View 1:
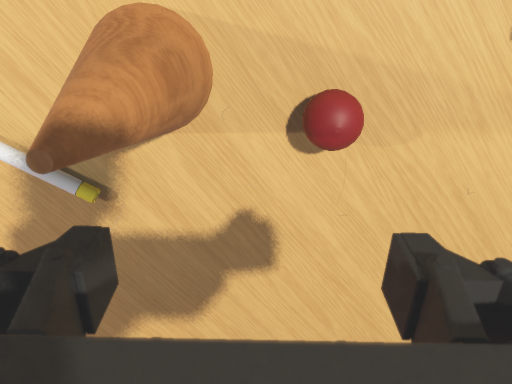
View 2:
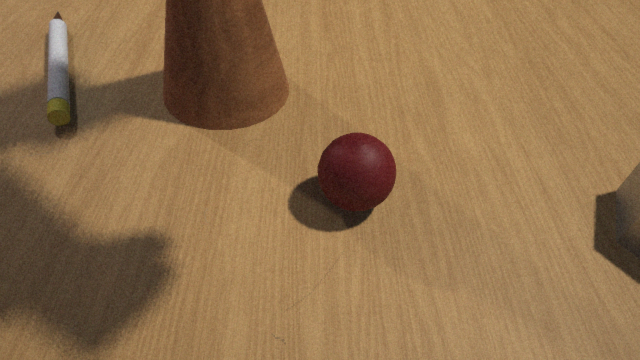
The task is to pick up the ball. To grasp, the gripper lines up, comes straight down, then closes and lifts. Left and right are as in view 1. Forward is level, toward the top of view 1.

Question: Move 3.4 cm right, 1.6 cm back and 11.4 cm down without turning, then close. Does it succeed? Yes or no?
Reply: No

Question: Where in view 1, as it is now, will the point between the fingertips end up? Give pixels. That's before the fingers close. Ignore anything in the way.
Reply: (313, 161)

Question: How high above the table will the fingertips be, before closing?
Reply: 1.5 cm

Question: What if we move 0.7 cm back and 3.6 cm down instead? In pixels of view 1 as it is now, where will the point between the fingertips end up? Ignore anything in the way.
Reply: (252, 217)

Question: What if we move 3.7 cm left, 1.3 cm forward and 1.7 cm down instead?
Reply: (139, 196)
